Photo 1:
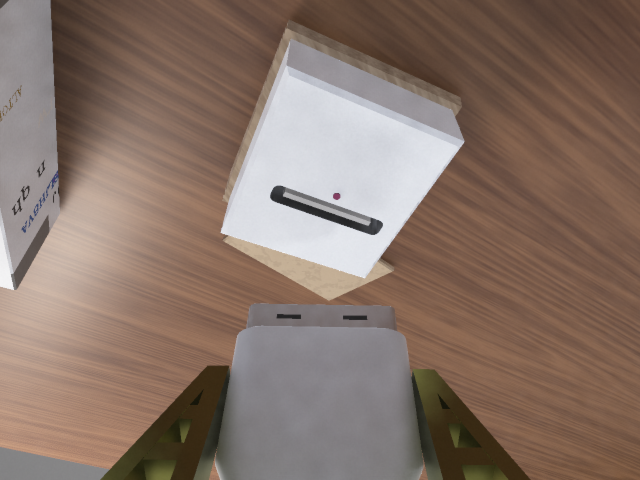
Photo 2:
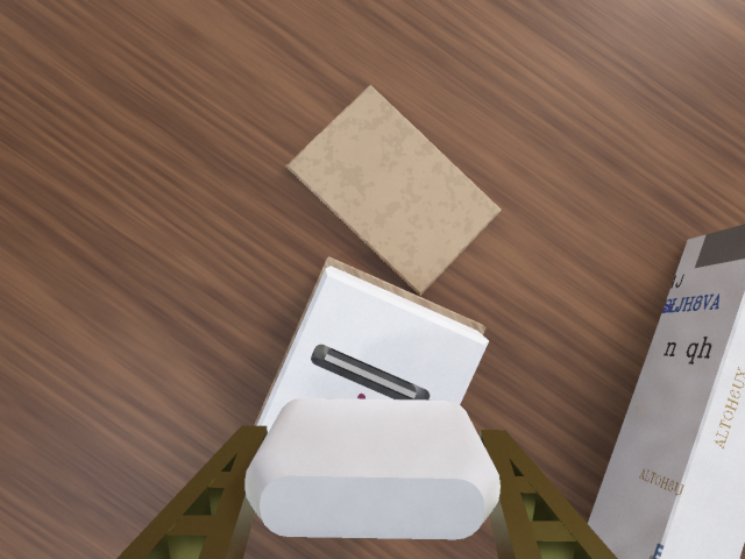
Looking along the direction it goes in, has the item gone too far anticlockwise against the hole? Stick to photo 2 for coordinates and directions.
Yes
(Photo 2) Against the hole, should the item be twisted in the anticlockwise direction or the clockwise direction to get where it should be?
clockwise
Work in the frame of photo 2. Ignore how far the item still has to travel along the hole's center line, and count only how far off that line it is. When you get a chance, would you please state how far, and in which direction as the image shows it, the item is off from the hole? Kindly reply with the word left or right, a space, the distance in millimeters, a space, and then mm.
right 1.1 mm
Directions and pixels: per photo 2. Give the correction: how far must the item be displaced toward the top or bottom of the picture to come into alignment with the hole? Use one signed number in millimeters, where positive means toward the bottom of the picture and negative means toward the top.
+1.3 mm
